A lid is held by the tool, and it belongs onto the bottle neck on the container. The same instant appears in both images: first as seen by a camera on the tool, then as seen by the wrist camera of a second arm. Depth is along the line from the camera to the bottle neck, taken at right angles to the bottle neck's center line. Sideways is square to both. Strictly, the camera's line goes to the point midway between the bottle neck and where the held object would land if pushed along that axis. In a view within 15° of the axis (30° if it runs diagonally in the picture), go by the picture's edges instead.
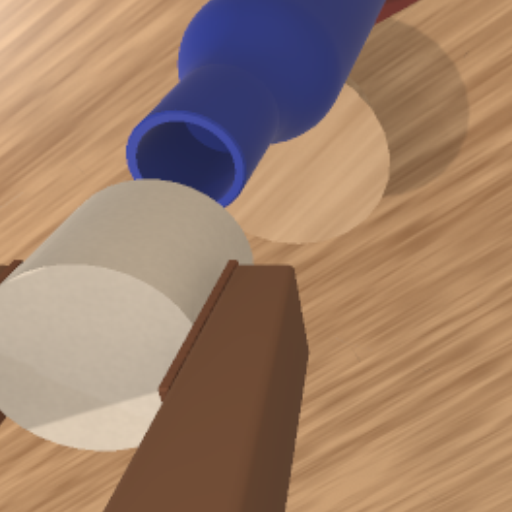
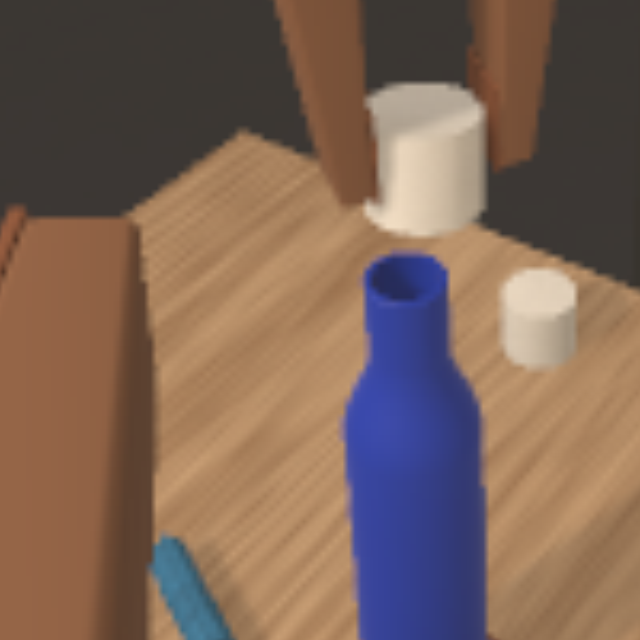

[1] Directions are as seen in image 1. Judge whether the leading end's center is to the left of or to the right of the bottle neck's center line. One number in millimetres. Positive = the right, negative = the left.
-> 4.7
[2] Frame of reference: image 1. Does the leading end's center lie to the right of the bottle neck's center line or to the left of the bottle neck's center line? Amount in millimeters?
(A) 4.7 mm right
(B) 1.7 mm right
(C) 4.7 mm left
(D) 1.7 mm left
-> A
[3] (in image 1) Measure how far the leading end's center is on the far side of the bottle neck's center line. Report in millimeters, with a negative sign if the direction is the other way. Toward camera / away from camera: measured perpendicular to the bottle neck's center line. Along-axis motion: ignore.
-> 0.6
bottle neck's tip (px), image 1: (186, 165)
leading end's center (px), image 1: (161, 261)
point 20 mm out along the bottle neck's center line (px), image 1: (127, 240)
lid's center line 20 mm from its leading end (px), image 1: (93, 357)
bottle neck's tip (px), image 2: (405, 277)
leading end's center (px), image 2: (423, 205)
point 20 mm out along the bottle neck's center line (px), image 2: (401, 197)
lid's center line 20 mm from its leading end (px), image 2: (422, 113)
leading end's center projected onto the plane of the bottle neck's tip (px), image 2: (426, 283)
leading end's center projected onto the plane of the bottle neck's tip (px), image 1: (212, 185)
